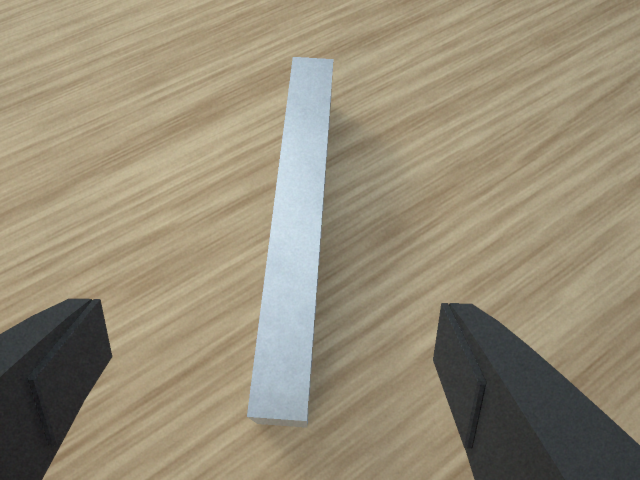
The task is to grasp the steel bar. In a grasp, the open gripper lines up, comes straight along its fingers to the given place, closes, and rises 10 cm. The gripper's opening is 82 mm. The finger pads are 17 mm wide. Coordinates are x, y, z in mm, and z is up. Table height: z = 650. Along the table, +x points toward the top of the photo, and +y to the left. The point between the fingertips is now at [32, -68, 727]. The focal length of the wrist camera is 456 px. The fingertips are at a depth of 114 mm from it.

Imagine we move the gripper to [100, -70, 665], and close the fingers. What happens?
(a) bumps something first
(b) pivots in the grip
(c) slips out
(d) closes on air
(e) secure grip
e

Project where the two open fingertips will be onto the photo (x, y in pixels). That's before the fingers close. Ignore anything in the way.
[200, 212] and [388, 214]

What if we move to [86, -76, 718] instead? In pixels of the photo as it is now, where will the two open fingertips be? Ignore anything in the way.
[179, 168] and [437, 172]

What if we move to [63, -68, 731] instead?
[124, 210] and [427, 215]

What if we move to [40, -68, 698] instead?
[149, 327] and [411, 330]
